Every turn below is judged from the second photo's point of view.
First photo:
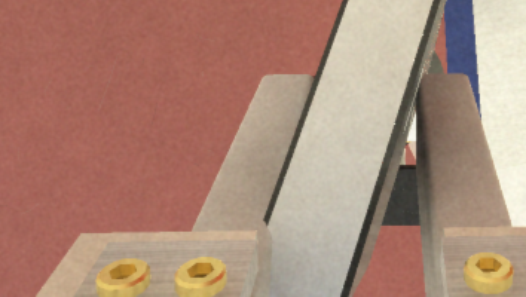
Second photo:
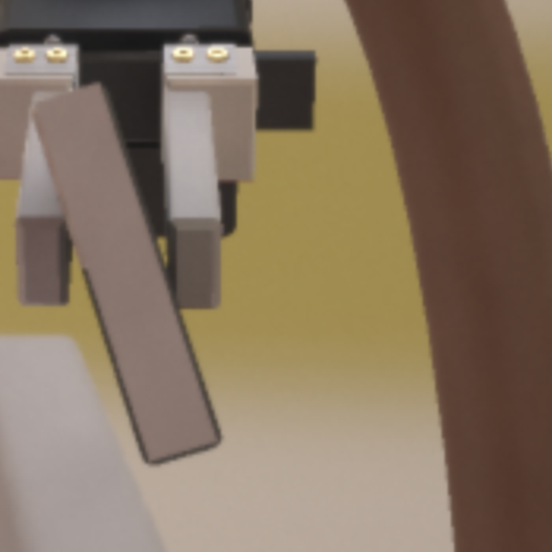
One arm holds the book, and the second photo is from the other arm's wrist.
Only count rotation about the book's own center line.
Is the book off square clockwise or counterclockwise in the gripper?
counterclockwise

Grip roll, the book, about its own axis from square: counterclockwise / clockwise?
counterclockwise
